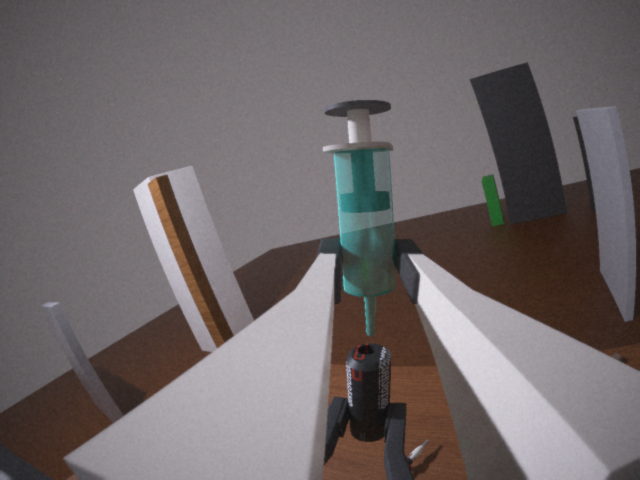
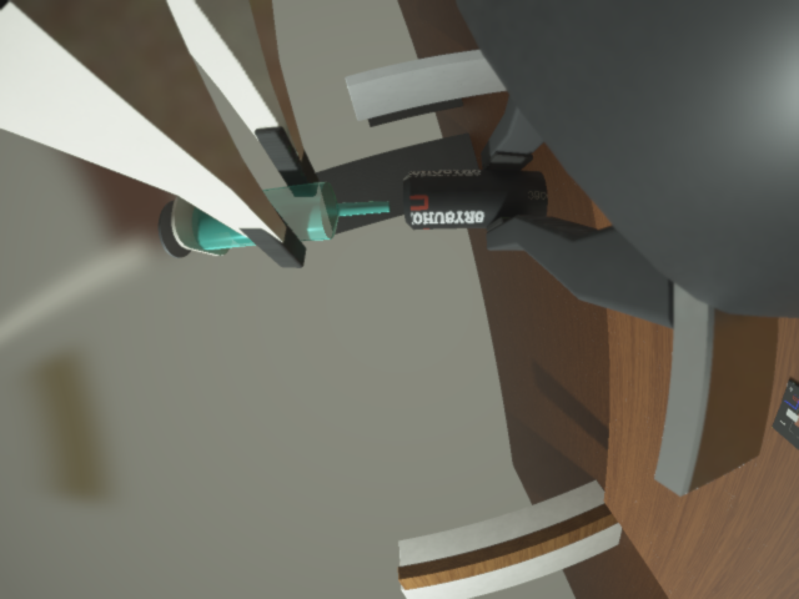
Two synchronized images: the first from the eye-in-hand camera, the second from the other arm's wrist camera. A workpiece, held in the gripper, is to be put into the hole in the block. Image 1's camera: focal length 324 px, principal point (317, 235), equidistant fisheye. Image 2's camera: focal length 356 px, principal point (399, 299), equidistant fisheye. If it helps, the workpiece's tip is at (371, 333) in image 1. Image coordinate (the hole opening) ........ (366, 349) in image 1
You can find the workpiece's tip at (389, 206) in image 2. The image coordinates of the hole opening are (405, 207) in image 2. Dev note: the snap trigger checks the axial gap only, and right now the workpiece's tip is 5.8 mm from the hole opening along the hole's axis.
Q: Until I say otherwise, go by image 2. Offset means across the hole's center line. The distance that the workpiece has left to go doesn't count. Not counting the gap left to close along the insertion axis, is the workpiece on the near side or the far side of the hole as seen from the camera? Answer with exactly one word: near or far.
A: far

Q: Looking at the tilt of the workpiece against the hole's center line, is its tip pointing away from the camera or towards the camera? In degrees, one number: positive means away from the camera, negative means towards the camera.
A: 0
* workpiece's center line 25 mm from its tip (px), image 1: (369, 277)
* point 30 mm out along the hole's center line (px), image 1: (364, 283)
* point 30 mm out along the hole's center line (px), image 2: (318, 212)
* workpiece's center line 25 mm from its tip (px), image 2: (319, 211)
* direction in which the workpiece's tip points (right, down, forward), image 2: [1.00, -0.02, -0.10]
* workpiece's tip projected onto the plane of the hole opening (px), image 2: (406, 205)
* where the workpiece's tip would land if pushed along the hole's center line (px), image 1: (371, 345)

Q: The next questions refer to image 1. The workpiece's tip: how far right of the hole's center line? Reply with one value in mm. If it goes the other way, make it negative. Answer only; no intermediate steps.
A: +2.1

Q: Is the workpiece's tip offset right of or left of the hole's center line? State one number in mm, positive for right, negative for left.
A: +2.1
